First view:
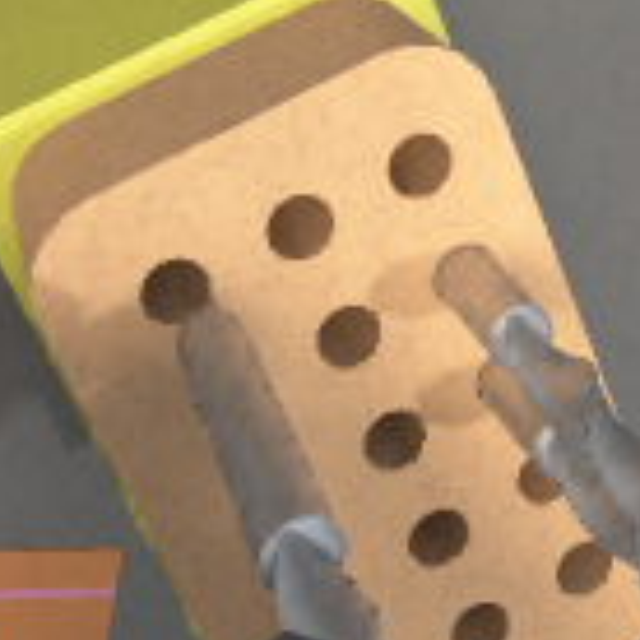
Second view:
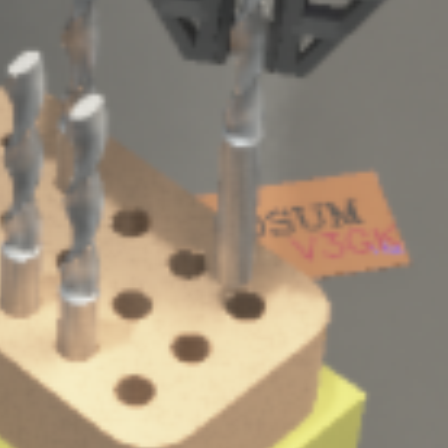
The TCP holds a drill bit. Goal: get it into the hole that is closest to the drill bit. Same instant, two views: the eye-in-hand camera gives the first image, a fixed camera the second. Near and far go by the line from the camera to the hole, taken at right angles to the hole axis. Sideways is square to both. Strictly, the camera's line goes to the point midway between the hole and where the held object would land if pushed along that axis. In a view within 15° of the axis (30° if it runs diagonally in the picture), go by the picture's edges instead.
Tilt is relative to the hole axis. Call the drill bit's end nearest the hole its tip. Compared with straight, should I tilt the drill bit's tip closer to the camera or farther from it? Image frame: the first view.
Farther from the camera.

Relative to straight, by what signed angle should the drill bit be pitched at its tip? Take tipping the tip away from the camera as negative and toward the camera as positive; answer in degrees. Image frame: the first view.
-2°

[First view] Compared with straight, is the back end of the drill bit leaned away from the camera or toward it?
Away from the camera

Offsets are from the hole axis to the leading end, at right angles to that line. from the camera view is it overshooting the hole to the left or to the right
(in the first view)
to the right

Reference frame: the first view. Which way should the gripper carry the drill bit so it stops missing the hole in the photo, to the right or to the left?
It should carry it to the left.

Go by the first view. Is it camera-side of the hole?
No.
